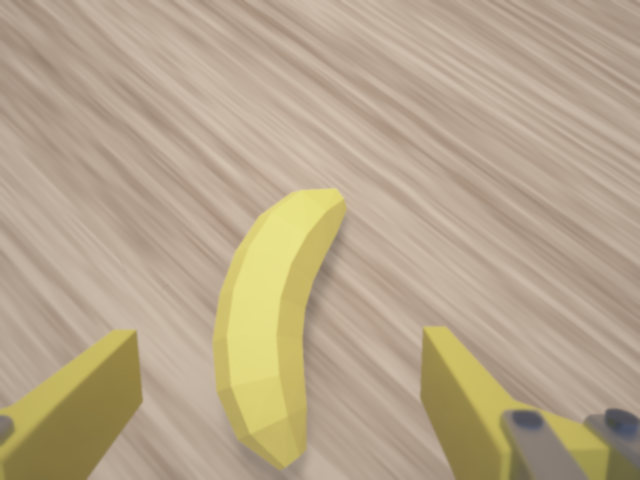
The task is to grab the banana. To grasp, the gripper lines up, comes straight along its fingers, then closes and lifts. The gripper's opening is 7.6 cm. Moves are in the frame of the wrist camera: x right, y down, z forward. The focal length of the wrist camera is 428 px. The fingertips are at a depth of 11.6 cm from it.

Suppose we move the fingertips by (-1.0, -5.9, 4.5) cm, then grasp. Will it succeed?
No.
